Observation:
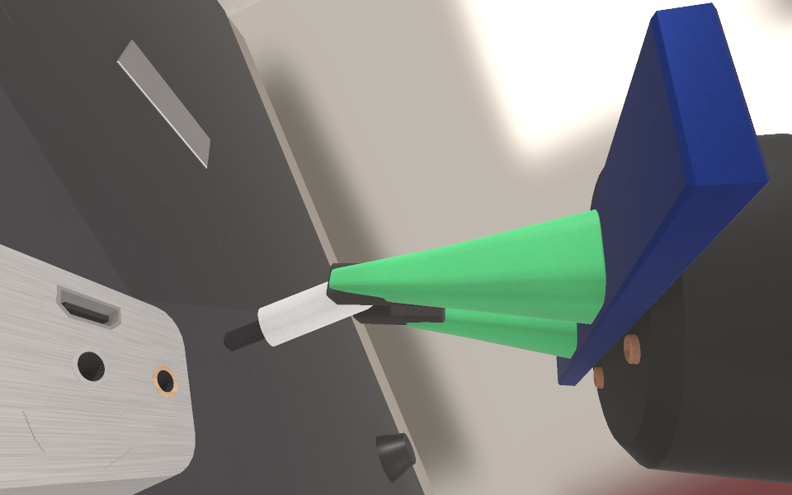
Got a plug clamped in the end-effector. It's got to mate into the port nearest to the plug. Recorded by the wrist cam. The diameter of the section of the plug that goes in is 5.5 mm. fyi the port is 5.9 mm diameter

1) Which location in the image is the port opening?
[165, 381]
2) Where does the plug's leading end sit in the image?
[227, 342]
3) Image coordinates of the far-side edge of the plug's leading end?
[230, 341]
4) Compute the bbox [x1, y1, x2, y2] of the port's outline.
[157, 370, 173, 392]
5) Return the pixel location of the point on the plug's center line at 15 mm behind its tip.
[281, 321]
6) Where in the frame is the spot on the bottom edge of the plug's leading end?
[230, 349]
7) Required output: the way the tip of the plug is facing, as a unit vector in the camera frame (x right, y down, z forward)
[-0.93, 0.37, -0.04]
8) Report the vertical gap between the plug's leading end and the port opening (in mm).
17 mm
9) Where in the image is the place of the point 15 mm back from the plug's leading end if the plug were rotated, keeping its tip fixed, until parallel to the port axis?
[278, 318]
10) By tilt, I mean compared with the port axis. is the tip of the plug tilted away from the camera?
no
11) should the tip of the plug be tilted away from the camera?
yes
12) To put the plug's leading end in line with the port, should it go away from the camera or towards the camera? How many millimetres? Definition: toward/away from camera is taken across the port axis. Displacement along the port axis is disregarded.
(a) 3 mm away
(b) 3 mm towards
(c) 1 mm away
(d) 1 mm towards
b
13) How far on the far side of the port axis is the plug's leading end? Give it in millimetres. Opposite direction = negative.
3
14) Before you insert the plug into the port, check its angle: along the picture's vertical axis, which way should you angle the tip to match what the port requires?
Down
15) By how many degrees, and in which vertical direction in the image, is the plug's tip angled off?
4° up
